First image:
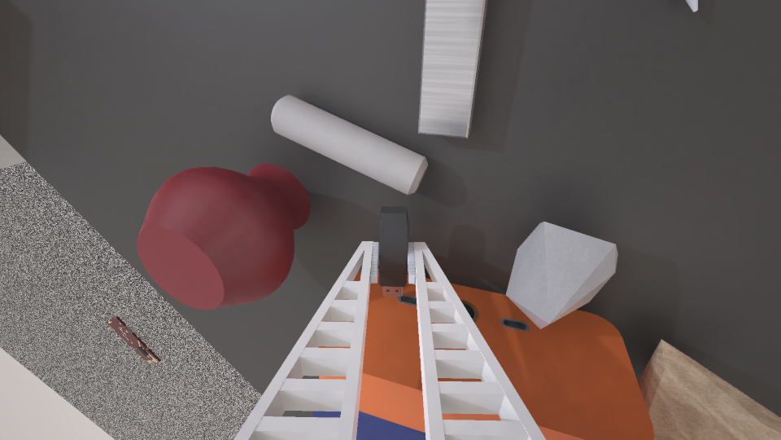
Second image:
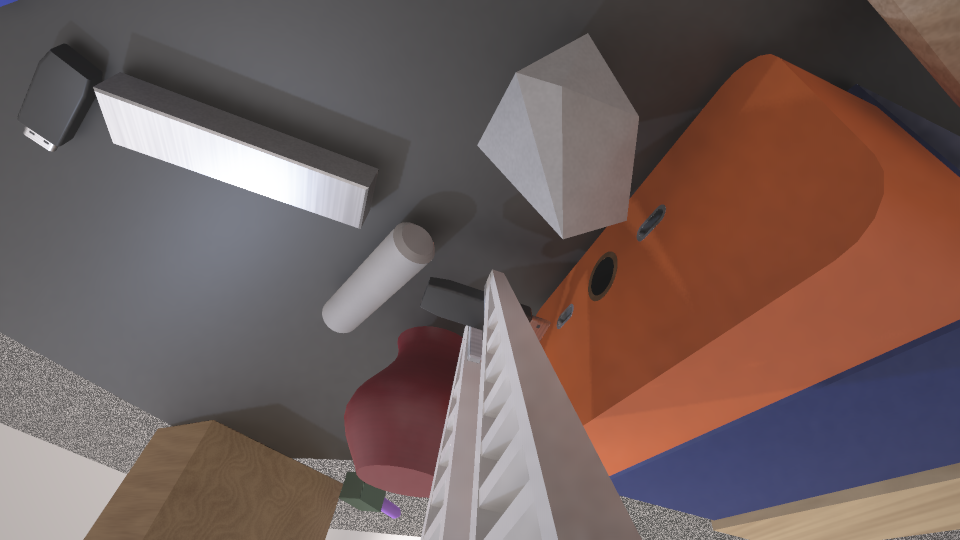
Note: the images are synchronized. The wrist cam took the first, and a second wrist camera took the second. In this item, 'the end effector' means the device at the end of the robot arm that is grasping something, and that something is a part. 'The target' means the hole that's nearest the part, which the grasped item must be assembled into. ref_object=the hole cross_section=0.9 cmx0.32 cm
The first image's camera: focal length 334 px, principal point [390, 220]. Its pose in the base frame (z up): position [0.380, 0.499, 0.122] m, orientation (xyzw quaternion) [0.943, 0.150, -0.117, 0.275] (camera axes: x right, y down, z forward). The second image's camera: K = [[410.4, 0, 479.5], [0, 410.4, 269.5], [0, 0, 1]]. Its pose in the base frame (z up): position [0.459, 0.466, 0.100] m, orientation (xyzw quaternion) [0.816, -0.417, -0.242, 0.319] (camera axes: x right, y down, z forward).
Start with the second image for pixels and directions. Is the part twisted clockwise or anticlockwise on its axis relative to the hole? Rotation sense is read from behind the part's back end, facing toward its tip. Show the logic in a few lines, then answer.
Across its tip, its midline runs from [539, 340] to [550, 321]
Matched to the hole, that would run from [539, 337] to [550, 324]
So it's rolled about 17° anticlockwise
Answer: anticlockwise
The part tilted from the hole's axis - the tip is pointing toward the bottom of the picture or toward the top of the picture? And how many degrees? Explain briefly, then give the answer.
Tip at [544, 331]
30 mm back along its center line: [457, 302]
If it were straight, that would be at [457, 302]
The difference has a component of 0.0 px toward the bottom of the picture
At about 3.24 px/mm, that's 0.0 / 3.24 = 0.0 mm
Its back end leans asin(0.0 / 30) = 0° that way
Answer: 0°
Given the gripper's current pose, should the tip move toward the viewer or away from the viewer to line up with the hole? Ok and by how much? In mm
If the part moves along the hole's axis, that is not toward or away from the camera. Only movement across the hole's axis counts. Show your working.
The second image: tip at [544, 331], hole at [565, 316]
The first image: tip at [392, 294], hole at [409, 300]
Let g be the gap along the axis, d the offset away from the second image's camera, and s the offset downward in the second image
s ≈ 6.4 mm
In the second image it looks 4.6 mm out along the axis: 0.92 g + 0.39 d - 0.01 s = 4.6
In the first image it looks -7.3 mm across the axis (right is positive): -0.61 d - 0.79 s = -7.3
Solving: g = 3.5 mm, d = 3.7 mm
Answer: toward, 3.7 mm
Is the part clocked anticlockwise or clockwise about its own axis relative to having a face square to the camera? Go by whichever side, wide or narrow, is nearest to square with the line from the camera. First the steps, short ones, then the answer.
Across its tip, its midline runs from [539, 340] to [550, 321]
Square to the camera, that would run from [541, 343] to [548, 319]
So it's rolled about 35° clockwise
Answer: clockwise
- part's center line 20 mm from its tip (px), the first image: [393, 256]
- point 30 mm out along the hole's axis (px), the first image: [412, 241]
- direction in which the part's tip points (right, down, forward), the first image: [-0.01, 0.86, 0.51]
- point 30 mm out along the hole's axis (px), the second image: [476, 286]
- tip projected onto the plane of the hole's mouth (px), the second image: [554, 334]
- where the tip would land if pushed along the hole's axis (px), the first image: [392, 301]
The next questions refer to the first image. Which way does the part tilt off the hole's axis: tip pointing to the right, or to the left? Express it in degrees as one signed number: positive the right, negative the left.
0
